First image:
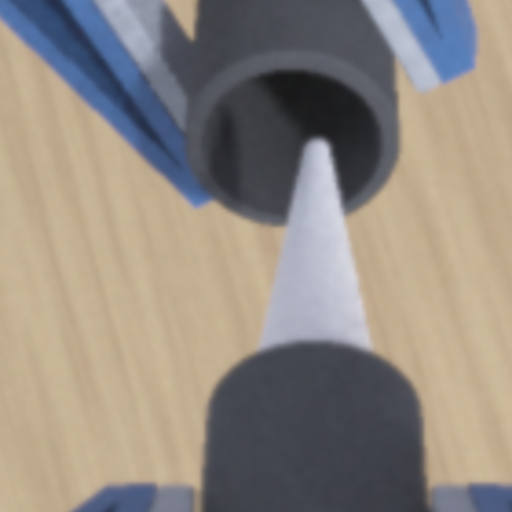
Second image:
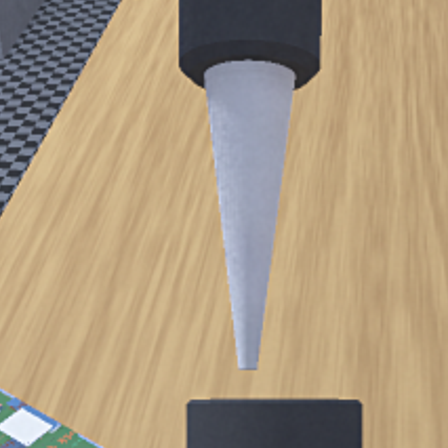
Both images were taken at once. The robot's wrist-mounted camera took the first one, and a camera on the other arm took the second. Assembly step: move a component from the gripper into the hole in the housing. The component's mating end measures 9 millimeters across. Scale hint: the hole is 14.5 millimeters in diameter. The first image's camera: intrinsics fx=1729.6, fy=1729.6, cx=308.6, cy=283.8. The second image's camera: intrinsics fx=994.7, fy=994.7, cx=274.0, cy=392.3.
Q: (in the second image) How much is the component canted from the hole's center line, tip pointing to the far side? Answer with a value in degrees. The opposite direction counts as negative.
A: 0
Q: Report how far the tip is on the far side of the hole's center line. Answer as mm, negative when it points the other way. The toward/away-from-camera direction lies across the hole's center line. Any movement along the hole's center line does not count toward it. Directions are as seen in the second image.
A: -0.5
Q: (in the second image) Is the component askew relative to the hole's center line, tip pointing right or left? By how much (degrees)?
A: 0 degrees
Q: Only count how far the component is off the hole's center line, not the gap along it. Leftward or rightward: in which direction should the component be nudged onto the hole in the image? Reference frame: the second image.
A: Rightward
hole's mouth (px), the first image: (292, 145)
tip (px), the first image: (316, 149)
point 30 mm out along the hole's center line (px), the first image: (288, 409)
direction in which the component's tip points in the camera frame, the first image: [0.01, -0.65, 0.76]
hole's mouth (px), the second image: (274, 400)
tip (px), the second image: (247, 369)
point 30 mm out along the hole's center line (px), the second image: (274, 97)
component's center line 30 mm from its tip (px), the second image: (249, 65)
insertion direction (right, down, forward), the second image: [0.00, 1.00, -0.03]
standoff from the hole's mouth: 3.0 mm
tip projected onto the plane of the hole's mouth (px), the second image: (247, 400)
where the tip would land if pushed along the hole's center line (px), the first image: (316, 127)
